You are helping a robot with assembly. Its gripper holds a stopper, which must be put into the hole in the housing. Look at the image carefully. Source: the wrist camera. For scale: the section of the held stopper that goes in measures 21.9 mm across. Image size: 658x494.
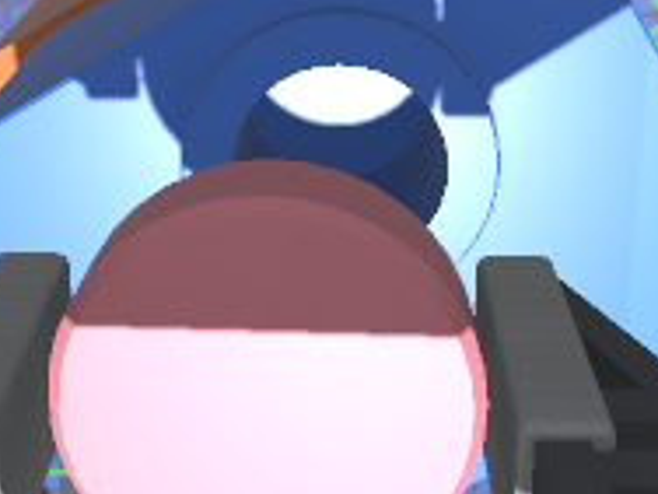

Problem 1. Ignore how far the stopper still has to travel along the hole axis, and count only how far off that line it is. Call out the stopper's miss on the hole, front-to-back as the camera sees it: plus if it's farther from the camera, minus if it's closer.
+1.2 mm
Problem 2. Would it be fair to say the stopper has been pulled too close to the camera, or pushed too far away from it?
pushed
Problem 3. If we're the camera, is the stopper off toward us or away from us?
away from us
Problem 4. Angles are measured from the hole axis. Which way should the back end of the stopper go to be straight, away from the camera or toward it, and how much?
Away from the camera, 4 degrees.
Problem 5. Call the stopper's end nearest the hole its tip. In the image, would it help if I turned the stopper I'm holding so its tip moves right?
No
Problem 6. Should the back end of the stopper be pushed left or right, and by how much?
Right, 2°
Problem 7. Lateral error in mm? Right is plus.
-4.7 mm
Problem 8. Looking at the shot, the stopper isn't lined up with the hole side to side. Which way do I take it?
Right
